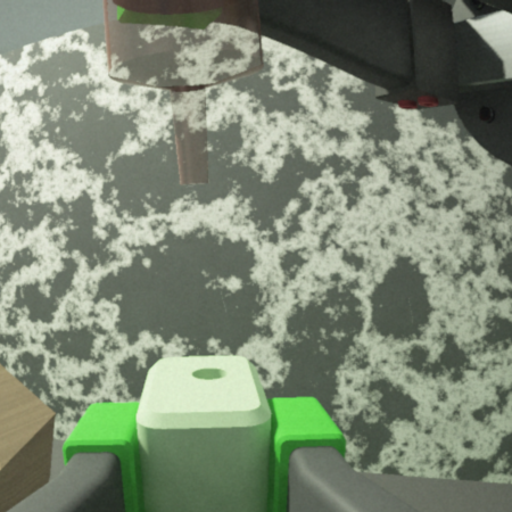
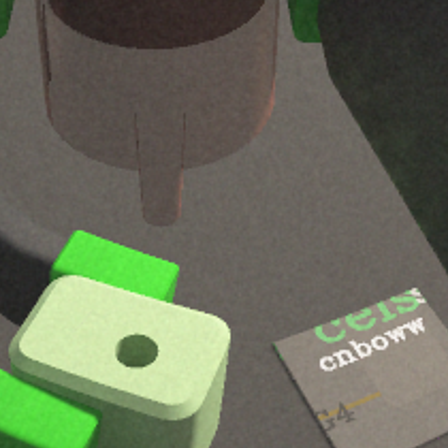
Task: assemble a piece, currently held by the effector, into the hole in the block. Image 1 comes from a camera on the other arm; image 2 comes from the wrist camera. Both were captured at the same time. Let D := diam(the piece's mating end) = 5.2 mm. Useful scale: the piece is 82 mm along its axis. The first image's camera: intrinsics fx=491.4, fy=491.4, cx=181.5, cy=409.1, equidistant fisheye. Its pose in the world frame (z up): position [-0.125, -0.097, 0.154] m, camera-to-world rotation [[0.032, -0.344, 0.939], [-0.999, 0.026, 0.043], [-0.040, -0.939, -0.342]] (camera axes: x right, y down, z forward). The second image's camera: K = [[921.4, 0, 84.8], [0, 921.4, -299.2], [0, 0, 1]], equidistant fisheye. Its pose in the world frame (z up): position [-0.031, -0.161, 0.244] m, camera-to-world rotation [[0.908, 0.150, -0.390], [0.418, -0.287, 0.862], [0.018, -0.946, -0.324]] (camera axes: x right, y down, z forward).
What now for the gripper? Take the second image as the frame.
Swing the piece's rear end 2 degrees toward the camera, pivoting on its tip. Shift the piece 3 mm left. Then push it straight in.
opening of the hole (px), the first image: (209, 373)
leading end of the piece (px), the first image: (194, 183)
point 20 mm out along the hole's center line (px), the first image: (205, 244)
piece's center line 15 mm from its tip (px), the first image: (187, 87)
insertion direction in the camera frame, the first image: [0.04, 0.92, 0.40]
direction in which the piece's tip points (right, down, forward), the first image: [0.07, 0.90, 0.43]
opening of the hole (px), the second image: (136, 351)
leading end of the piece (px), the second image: (161, 213)
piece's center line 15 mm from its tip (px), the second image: (160, 114)
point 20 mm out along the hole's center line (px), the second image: (136, 264)
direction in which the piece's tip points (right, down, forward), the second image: [0.06, 0.96, 0.26]
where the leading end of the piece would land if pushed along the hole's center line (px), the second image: (158, 349)
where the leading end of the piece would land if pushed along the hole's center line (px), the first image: (201, 368)
